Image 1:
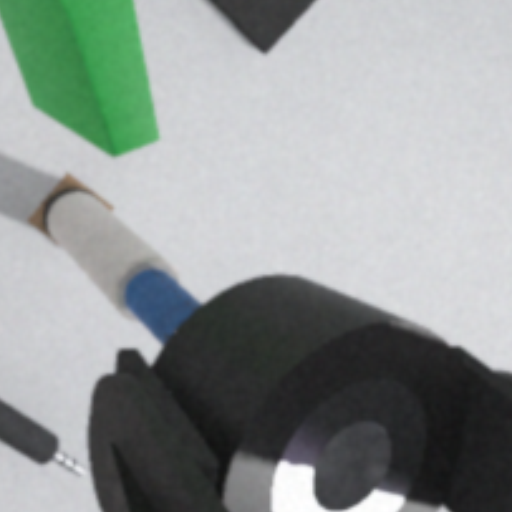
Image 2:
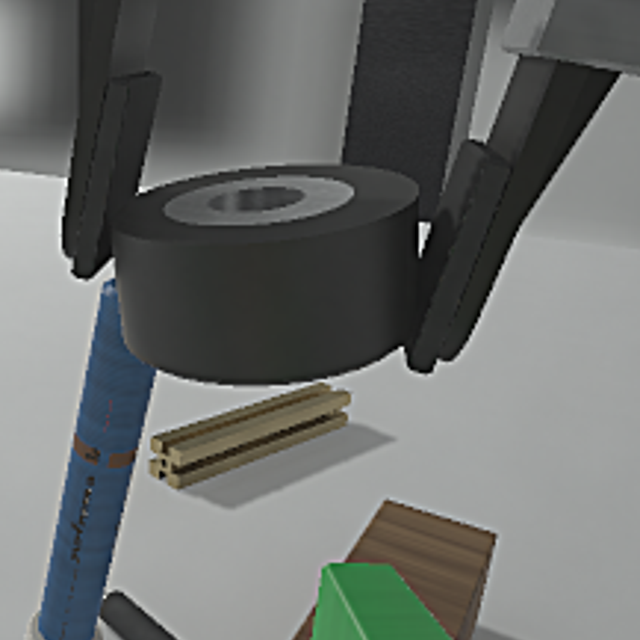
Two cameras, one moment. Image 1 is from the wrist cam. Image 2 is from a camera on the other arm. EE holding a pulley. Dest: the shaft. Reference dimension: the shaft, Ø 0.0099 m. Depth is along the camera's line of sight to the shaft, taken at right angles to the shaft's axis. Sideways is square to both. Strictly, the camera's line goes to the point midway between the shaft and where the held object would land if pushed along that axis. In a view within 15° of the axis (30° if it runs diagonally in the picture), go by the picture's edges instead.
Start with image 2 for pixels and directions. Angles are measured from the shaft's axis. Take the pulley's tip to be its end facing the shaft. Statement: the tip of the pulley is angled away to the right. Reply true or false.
true
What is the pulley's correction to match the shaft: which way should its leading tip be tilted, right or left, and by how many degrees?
Left, 17.9 degrees
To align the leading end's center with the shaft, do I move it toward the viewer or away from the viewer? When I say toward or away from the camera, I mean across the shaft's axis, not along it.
Away
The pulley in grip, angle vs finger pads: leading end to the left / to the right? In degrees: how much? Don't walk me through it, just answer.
18.0 degrees right
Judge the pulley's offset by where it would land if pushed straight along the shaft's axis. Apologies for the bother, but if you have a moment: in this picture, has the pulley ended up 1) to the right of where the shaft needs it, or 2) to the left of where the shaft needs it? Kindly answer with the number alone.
1
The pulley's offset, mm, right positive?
15.8 mm
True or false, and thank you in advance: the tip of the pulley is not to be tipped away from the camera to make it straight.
False
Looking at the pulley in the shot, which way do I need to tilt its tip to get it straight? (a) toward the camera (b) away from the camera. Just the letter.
b
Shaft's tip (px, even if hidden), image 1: (344, 485)
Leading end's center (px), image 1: (242, 402)
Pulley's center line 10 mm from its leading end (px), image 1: (314, 445)
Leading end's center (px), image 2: (263, 326)
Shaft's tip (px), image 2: (139, 287)
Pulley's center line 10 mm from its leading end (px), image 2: (258, 240)
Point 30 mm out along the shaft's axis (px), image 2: (188, 59)
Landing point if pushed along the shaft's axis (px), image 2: (250, 369)
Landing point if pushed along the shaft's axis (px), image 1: (220, 380)
